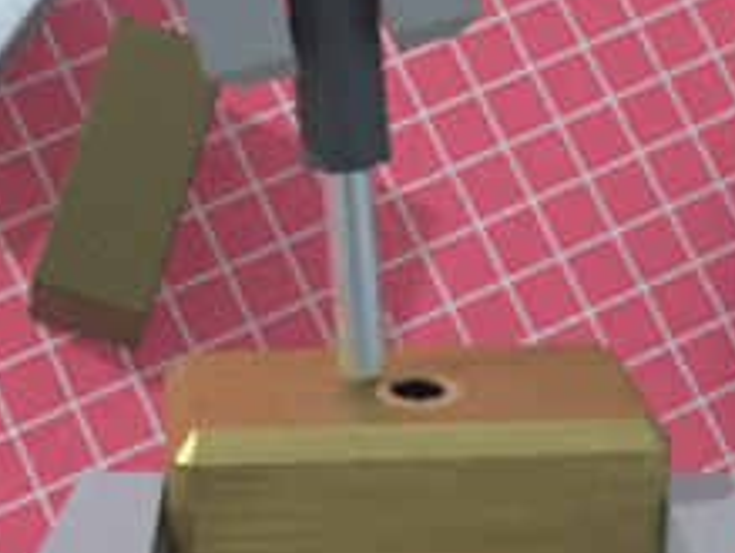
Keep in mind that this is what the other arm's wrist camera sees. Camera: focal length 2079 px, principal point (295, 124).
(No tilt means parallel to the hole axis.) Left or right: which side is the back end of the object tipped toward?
Left
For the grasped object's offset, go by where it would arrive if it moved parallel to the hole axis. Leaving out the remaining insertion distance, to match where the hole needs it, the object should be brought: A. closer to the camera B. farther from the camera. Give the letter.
A
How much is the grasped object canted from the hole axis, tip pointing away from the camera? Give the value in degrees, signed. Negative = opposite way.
-5
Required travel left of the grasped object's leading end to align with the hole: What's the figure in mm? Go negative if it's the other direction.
-4.3
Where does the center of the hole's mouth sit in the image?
(417, 390)
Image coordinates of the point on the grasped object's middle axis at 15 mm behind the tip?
(349, 197)
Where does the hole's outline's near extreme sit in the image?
(418, 401)
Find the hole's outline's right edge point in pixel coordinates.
(446, 391)
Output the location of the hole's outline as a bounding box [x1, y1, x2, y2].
[389, 379, 446, 401]
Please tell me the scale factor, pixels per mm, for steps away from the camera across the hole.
4.9
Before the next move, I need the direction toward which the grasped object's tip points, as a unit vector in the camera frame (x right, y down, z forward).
[0.09, 0.98, 0.19]
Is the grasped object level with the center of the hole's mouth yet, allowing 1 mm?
yes
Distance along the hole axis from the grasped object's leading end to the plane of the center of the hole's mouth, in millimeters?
0.3 mm
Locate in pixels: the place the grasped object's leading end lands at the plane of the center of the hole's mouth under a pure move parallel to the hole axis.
(364, 381)
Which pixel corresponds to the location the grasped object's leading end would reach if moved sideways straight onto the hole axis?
(417, 387)
